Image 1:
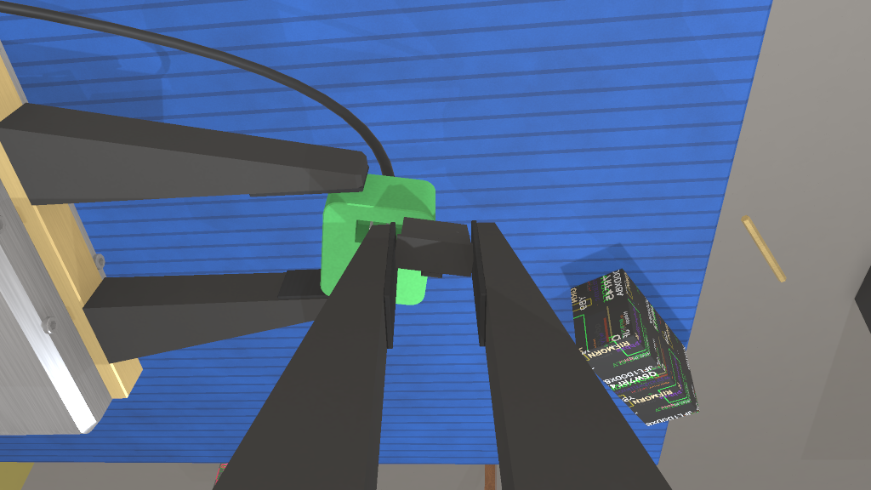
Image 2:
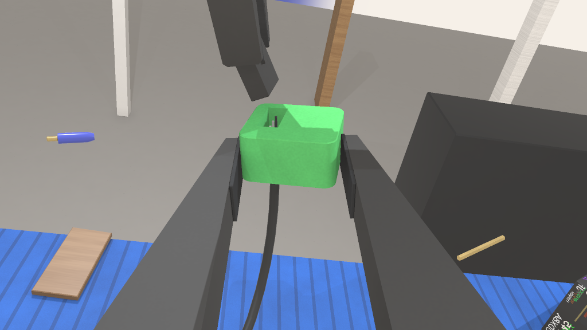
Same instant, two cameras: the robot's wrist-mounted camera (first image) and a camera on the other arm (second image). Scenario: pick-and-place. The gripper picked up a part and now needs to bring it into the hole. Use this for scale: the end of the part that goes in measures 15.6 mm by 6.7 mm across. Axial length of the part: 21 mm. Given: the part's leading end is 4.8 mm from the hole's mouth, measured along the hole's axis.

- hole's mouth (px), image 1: (386, 234)
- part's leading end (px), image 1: (433, 233)
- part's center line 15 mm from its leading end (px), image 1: (434, 249)
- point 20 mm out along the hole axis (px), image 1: (380, 283)
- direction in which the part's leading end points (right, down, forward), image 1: [-0.01, -0.25, 0.97]
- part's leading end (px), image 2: (265, 90)
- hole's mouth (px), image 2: (272, 117)
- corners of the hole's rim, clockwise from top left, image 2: (268, 107), (287, 108), (277, 127), (256, 126)
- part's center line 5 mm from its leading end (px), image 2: (260, 77)
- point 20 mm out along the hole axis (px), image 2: (270, 58)
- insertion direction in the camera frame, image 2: [0.01, 0.87, 0.49]
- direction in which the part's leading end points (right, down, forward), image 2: [0.37, 0.83, 0.42]
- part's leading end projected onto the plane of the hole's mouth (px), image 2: (266, 103)
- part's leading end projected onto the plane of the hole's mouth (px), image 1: (433, 222)
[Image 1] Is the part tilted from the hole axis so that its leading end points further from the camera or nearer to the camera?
further
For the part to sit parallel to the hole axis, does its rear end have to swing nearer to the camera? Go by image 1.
no
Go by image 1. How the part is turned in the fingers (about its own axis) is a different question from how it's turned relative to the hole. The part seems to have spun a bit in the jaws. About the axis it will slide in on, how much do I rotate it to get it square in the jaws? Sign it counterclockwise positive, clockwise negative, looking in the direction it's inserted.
8.6°
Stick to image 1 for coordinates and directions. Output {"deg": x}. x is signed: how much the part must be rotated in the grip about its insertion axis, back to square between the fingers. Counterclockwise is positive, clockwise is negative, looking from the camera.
{"deg": 8.6}
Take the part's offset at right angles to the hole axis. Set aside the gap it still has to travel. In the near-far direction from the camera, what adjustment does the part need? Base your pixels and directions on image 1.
Move it farther from the camera.
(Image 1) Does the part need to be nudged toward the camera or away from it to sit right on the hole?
Away from it
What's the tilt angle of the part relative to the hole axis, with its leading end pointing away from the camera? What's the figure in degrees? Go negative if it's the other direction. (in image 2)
-3.7
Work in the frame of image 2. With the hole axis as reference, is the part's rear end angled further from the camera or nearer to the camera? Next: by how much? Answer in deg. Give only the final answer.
further, 3.7 degrees
